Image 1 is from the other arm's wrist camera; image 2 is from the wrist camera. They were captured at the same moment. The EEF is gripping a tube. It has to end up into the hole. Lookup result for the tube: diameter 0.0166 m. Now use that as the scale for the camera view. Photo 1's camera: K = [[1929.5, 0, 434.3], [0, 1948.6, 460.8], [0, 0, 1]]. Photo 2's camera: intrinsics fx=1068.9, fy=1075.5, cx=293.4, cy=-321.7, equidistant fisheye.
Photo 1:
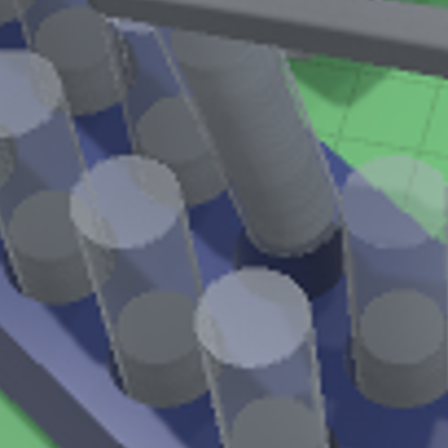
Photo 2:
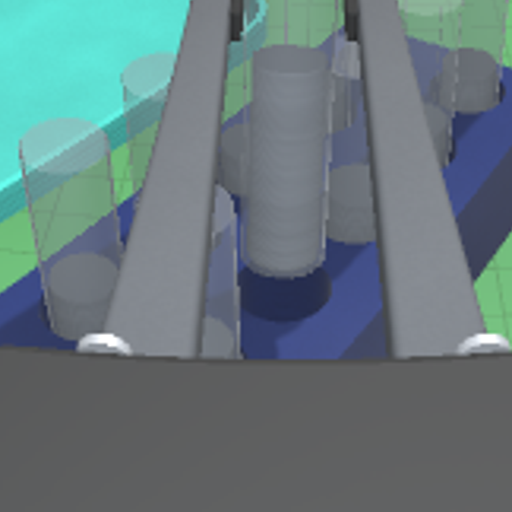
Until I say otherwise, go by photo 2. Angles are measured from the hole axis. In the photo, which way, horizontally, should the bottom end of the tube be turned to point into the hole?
Right

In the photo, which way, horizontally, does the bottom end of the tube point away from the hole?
Left

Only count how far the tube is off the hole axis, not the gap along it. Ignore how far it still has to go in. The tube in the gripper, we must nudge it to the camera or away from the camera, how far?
Away from the camera, 1.8 mm.

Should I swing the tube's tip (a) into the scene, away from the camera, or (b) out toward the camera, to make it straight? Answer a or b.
a

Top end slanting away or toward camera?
away
